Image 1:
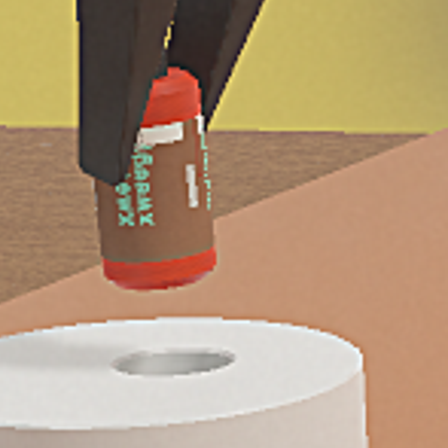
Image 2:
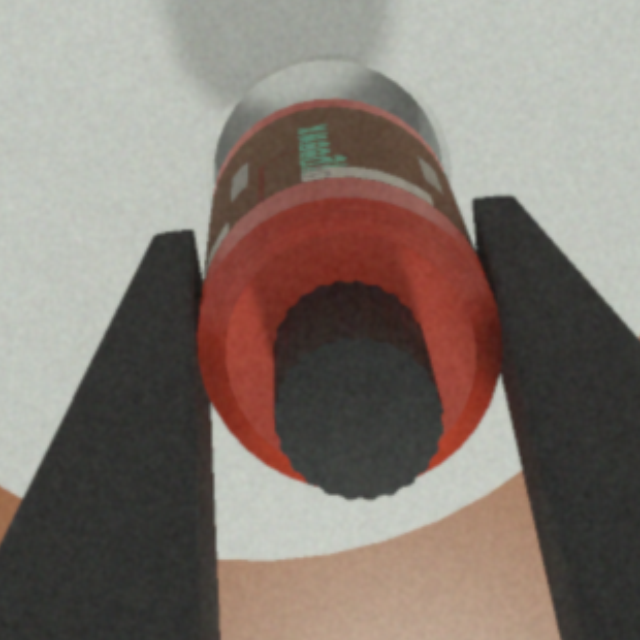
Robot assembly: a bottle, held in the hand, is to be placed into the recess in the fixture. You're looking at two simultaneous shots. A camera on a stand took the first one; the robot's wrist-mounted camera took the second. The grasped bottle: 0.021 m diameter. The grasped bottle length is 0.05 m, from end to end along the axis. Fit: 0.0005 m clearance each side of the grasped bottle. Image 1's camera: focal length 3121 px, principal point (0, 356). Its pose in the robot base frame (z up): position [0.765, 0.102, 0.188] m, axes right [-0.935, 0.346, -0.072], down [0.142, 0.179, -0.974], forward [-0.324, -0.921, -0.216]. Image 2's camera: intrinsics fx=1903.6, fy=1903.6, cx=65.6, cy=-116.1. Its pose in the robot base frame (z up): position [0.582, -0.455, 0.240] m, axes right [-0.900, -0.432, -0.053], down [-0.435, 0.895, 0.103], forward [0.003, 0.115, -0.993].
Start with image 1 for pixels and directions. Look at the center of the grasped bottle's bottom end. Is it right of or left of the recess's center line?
Left
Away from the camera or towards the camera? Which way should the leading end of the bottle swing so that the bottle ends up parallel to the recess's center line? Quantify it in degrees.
Towards, 1.7 degrees
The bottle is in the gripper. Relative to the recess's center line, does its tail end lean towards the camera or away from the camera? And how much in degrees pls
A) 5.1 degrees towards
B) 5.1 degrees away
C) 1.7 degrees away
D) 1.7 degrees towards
D
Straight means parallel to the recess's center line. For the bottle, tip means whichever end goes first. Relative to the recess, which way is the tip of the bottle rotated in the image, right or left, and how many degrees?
Right, 2.5 degrees
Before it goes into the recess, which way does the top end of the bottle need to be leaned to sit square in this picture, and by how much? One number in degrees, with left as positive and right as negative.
-2.5°
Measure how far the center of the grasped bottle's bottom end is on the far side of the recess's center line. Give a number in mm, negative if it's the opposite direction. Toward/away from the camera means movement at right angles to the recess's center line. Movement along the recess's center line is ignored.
-0.3
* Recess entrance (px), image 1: (173, 361)
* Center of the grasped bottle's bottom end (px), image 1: (161, 278)
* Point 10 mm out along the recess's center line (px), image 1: (170, 308)
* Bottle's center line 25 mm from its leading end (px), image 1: (146, 146)
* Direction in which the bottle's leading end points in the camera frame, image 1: [0.12, 0.96, 0.24]
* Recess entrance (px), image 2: (328, 174)
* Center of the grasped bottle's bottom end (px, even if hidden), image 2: (331, 211)
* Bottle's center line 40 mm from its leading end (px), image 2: (351, 366)
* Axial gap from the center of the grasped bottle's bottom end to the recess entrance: 15.8 mm
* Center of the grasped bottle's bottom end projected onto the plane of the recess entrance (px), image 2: (317, 166)
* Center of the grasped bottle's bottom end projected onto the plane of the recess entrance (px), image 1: (166, 362)
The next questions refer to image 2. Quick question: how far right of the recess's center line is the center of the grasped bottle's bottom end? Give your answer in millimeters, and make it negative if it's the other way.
-0.8
